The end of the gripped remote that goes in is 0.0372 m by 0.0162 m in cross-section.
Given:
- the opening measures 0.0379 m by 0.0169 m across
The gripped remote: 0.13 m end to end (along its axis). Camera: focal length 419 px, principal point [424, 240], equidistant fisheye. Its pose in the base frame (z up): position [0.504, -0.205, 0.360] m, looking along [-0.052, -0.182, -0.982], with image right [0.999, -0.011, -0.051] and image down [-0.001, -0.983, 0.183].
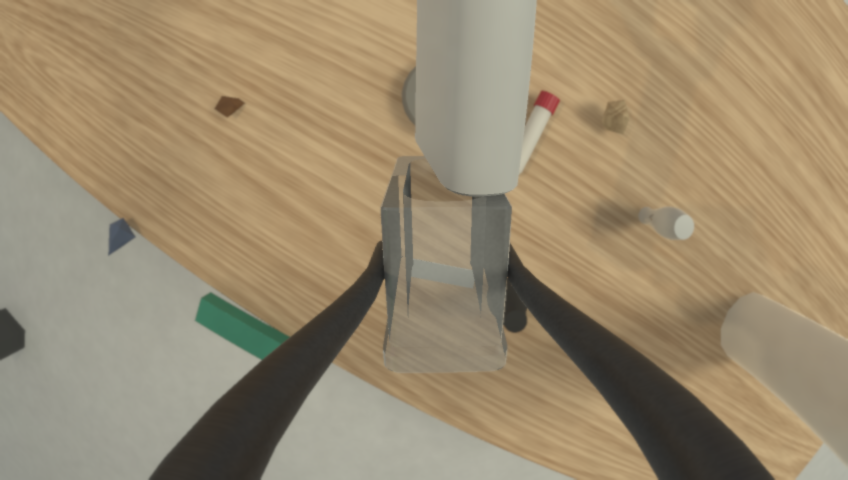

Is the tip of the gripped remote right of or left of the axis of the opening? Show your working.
Tip at [461, 160], opening at [443, 175]
Gap along the axis ≈ 3.3 mm
Pushed straight in, it lands at [460, 174]
Its miss has a component of 17.8 px right
Scale that way ≈ 4.37 px/mm
Offset = 17.8 / 4.37 = 4.1 mm
=> Right
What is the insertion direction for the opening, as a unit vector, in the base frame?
[0.00, -0.97, -0.22]
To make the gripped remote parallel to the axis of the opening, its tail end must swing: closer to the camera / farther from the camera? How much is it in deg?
Farther, 10°
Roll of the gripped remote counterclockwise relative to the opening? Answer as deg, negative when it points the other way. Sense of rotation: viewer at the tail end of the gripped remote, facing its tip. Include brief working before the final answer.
Across its tip, its midline runs from [430, 162] to [490, 159]
Matched to the opening, that would run from [429, 159] to [492, 161]
So it's rolled about 13° counterclockwise
=> +13
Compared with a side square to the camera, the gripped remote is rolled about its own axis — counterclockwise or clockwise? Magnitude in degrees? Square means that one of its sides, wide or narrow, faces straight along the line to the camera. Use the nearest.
Counterclockwise, 19°
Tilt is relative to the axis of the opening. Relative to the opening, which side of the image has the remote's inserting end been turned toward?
Left
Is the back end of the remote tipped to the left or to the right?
right
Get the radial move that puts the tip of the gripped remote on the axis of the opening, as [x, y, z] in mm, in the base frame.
[-4.1, -0.2, 0.8]
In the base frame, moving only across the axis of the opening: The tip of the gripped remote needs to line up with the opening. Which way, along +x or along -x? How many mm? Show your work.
Move right ≈ -4.1 mm, along [1.00, -0.01, 0.02]
Move farther from the camera ≈ -0.9 mm, along [0.02, 0.22, -0.97]
x: -4.1 × 1.0 + -0.9 × 0.02 = -4.1 mm
=> -x, 4.1 mm
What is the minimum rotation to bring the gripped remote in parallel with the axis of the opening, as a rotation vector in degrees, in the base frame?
[-10, -1, 2]
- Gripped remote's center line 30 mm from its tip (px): [468, 27]
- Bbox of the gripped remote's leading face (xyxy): [419, 135, 512, 196]
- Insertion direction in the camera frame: [0.02, 0.92, 0.40]
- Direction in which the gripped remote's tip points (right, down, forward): [-0.02, 0.84, 0.55]
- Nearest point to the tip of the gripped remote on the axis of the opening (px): [443, 161]
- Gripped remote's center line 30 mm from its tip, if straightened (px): [460, 27]
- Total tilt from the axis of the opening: 10°
